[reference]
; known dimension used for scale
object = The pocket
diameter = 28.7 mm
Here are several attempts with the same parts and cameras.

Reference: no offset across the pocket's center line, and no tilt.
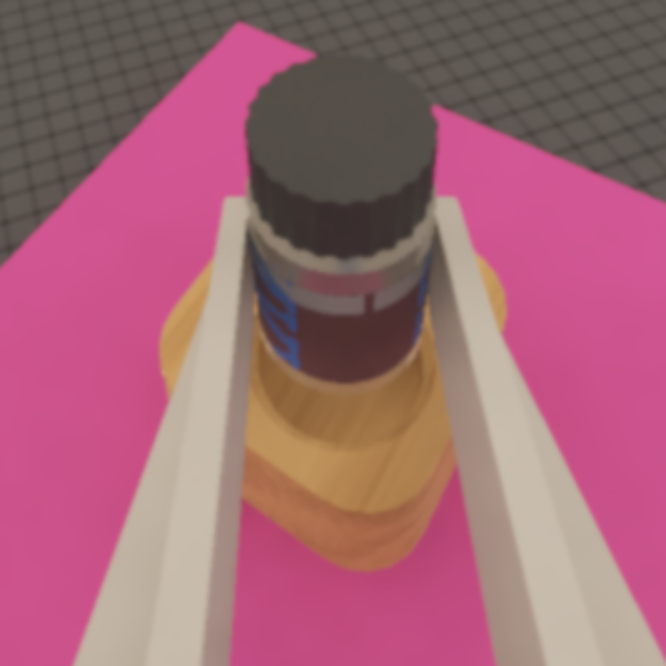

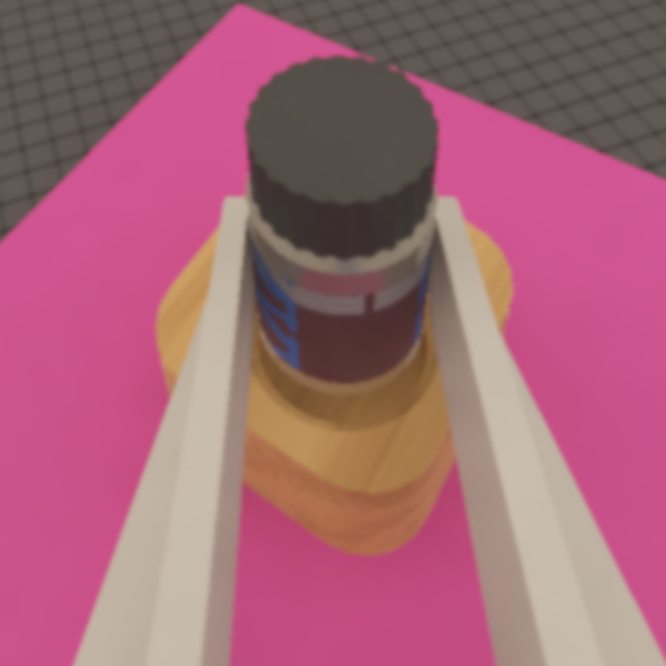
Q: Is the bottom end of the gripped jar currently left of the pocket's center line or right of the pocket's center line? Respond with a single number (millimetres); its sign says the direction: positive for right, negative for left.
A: -0.3

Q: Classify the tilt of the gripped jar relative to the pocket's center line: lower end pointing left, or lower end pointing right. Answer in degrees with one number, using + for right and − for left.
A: 0

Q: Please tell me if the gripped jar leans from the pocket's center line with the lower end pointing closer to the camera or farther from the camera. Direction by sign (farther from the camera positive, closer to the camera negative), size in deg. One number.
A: 0

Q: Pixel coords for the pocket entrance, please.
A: (341, 331)

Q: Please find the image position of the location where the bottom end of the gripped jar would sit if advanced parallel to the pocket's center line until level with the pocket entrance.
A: (339, 331)

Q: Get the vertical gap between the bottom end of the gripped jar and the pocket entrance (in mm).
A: 3.7 mm

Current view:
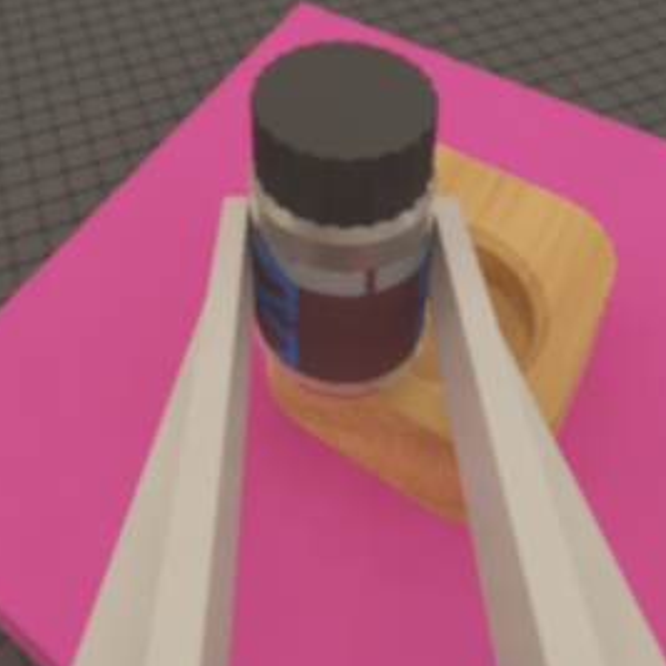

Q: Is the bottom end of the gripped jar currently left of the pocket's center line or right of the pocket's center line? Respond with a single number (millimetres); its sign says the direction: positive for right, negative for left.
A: -17.5

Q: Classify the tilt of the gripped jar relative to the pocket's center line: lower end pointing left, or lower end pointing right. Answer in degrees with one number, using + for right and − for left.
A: +1

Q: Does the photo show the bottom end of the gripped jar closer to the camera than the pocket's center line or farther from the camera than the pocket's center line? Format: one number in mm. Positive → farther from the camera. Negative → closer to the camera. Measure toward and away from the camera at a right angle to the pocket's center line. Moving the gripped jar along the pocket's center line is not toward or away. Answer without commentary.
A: -10.4

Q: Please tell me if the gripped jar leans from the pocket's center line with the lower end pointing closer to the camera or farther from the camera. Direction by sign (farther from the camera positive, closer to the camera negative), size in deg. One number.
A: -6

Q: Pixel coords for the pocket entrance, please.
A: (448, 298)

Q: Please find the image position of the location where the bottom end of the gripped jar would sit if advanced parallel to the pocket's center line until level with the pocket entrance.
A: (338, 337)

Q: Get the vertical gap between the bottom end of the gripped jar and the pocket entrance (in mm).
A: 2.1 mm

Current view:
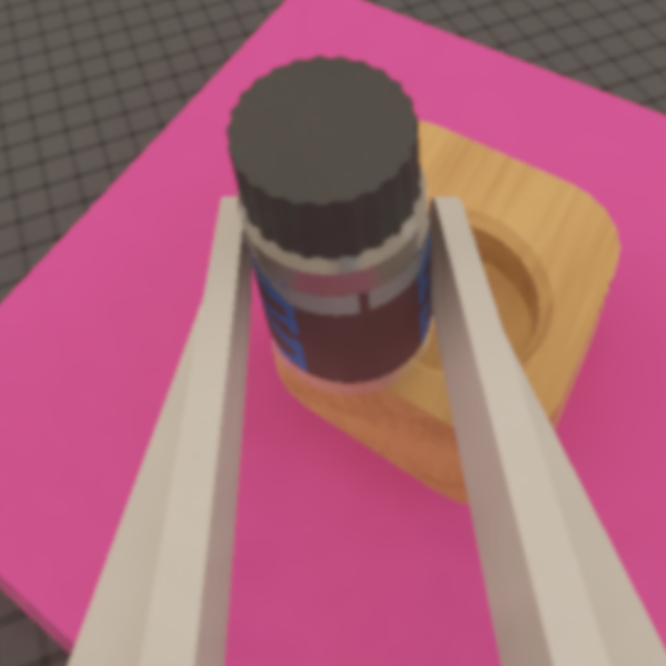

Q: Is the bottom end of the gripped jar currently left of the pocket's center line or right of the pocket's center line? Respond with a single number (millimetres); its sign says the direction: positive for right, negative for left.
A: -16.4

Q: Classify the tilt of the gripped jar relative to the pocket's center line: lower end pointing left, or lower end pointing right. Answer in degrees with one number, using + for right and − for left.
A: +5

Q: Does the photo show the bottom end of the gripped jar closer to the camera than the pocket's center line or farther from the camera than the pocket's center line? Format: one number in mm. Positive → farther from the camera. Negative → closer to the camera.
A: -9.8

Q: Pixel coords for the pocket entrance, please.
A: (453, 285)

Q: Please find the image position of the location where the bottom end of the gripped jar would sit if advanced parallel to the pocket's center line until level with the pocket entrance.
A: (350, 322)

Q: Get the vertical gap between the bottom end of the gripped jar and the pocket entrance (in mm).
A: 1.2 mm

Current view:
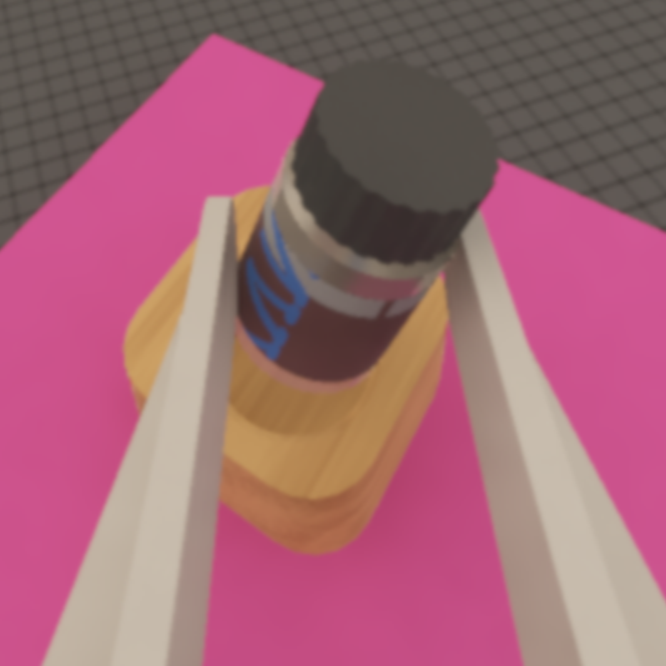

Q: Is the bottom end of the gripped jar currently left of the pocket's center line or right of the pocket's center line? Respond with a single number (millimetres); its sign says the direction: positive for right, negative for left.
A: +2.5

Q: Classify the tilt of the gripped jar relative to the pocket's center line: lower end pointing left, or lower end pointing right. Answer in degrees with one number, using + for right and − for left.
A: -18

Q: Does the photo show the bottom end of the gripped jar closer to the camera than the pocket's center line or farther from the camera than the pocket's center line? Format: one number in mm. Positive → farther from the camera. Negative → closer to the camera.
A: -5.5

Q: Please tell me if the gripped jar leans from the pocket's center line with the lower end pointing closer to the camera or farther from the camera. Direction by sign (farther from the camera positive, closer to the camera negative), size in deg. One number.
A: +1

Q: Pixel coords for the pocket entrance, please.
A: (291, 350)

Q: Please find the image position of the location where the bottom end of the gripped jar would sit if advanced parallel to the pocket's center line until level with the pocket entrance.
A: (306, 379)

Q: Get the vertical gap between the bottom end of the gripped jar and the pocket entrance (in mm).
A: 21.3 mm

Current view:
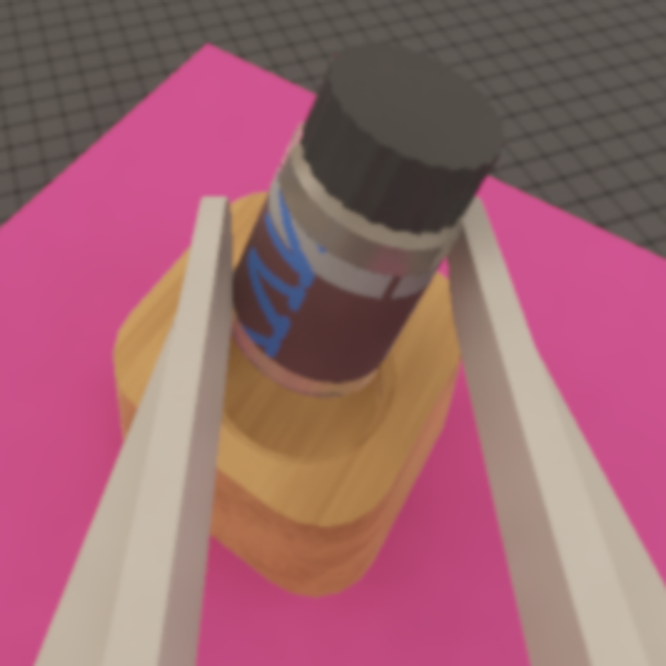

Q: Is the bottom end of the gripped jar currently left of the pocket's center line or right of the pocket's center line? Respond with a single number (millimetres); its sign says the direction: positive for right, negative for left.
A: -0.2

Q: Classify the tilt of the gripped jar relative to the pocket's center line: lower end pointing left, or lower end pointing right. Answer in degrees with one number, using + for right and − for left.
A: -16

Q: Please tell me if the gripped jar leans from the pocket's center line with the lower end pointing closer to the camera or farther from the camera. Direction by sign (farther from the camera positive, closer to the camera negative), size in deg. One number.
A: -7

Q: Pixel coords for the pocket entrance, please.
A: (298, 364)

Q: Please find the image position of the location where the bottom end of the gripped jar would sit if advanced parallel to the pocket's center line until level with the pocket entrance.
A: (297, 364)

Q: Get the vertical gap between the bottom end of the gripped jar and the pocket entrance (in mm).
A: 10.7 mm
